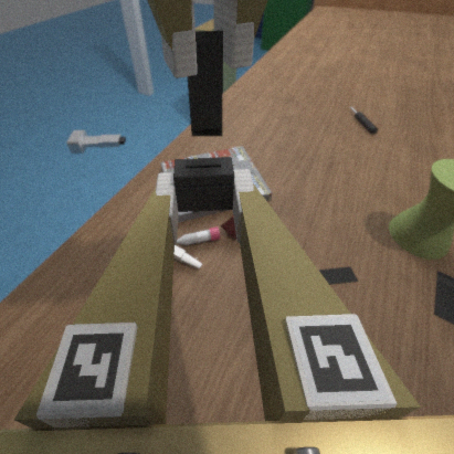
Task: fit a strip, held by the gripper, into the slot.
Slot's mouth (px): [203, 166]
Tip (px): [207, 136]
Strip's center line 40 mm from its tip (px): [203, 39]
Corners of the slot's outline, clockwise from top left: [186, 165], [220, 164], [220, 166], [186, 168]
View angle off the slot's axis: 48°
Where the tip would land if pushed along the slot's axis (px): [207, 147]
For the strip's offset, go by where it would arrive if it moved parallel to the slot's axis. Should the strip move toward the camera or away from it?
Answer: toward
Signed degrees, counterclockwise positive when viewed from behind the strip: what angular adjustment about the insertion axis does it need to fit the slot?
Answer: +6
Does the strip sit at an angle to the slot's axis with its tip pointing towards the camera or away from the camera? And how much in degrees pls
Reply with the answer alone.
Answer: Towards, 3°
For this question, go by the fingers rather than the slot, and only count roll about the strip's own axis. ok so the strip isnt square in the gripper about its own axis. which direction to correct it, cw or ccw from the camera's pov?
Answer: ccw
